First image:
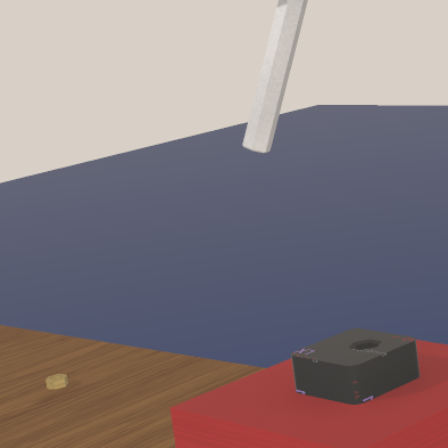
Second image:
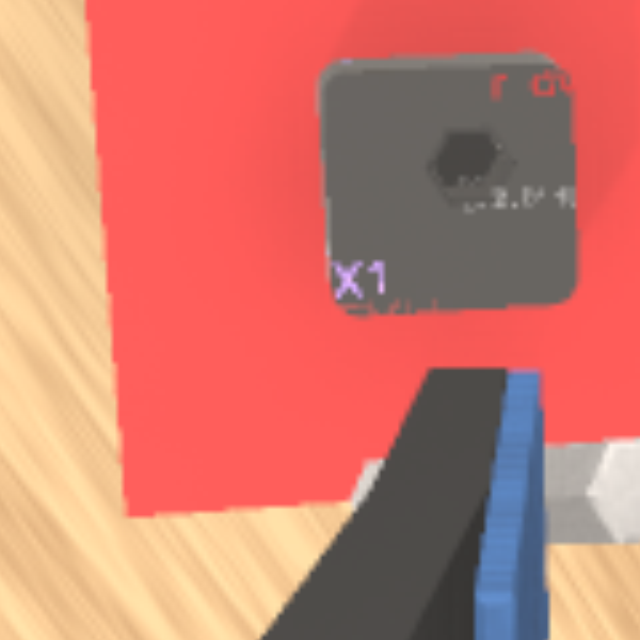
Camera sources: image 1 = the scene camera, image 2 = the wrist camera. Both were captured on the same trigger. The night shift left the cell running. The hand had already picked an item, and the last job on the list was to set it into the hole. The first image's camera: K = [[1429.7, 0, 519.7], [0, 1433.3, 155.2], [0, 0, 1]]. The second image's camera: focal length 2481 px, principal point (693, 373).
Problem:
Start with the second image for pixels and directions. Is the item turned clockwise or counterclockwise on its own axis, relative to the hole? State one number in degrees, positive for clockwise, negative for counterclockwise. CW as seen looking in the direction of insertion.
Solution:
0

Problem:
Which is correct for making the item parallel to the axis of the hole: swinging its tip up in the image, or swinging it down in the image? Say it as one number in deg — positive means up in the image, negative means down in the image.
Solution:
16

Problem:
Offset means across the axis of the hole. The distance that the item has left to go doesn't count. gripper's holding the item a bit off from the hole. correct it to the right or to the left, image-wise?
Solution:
to the right

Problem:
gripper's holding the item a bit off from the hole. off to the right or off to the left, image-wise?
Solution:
to the left

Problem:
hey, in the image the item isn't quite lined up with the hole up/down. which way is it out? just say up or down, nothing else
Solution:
down

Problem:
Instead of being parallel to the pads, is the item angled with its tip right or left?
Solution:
left

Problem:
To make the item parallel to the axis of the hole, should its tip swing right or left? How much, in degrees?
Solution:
right, 14°

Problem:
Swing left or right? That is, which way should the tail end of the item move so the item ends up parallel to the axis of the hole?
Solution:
left

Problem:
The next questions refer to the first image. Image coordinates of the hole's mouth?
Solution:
(365, 344)

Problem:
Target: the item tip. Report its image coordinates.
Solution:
(255, 149)

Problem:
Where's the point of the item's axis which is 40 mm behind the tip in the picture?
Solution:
(289, 16)

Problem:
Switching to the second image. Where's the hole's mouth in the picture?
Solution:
(470, 166)

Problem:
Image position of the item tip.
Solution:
(391, 498)

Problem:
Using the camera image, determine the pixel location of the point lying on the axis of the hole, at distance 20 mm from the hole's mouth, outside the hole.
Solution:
(489, 195)

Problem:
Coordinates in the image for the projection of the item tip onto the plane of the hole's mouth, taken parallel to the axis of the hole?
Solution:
(353, 343)

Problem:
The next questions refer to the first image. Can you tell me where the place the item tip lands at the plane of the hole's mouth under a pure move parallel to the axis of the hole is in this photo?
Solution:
(283, 358)

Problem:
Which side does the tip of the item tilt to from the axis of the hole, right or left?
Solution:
left
